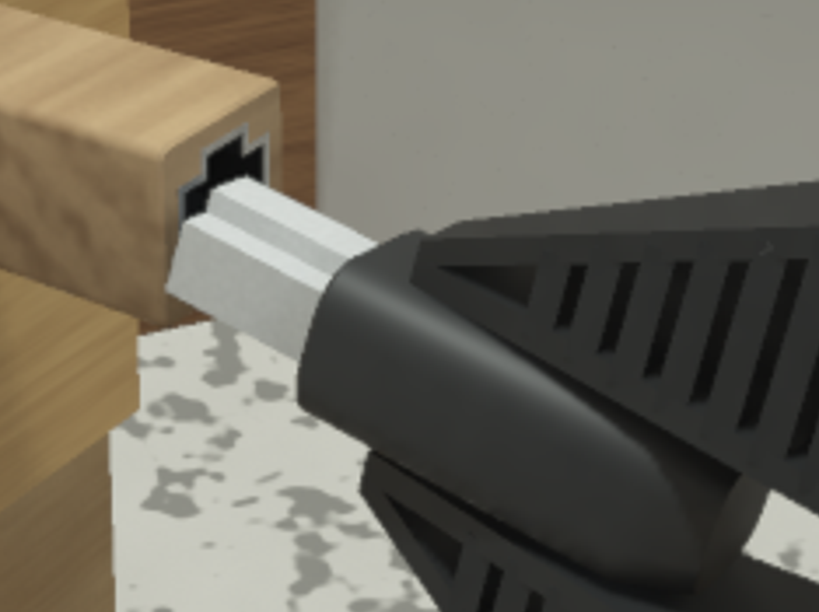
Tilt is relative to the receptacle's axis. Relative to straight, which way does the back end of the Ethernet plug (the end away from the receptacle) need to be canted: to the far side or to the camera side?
Camera side

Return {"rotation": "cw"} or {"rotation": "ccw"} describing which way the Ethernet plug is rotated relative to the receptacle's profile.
{"rotation": "cw"}

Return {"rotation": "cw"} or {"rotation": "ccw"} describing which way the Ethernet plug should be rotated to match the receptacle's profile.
{"rotation": "ccw"}

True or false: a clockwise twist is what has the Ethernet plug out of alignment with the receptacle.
True

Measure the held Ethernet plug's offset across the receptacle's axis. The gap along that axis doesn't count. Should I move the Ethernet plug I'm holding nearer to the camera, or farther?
I should move it farther.

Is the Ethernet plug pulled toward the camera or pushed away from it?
pulled

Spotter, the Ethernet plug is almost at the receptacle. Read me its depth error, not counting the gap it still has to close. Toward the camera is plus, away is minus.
+1.7 mm

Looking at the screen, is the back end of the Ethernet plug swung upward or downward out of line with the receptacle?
downward

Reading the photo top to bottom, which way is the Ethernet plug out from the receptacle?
Toward the bottom
